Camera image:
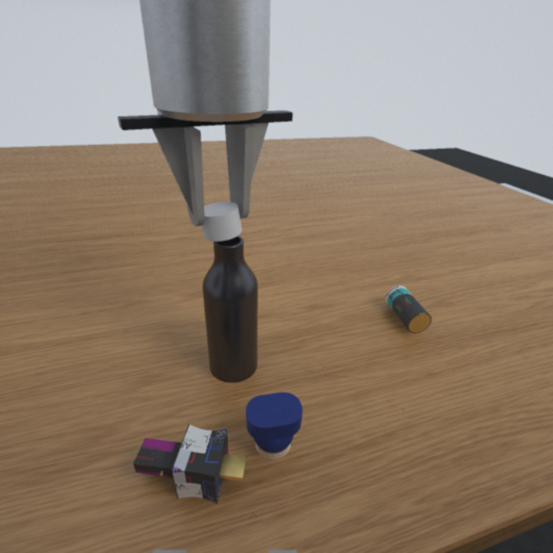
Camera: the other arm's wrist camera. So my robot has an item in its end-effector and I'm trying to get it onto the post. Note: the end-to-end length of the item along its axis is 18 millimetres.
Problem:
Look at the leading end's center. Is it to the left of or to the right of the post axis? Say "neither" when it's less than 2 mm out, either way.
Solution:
Left
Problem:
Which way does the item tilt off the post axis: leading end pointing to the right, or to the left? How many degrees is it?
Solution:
8° right
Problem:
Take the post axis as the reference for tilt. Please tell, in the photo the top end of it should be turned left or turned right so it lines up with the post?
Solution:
right
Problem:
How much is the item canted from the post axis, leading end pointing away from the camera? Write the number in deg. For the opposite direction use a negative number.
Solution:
-2
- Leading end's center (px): (222, 233)
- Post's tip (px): (228, 240)
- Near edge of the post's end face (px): (228, 247)
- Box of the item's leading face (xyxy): [203, 225, 241, 241]
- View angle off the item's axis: 67°
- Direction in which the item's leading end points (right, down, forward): [0.11, 0.85, 0.51]
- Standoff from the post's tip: 6 mm
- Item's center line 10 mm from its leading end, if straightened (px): (222, 219)
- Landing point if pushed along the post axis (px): (223, 241)
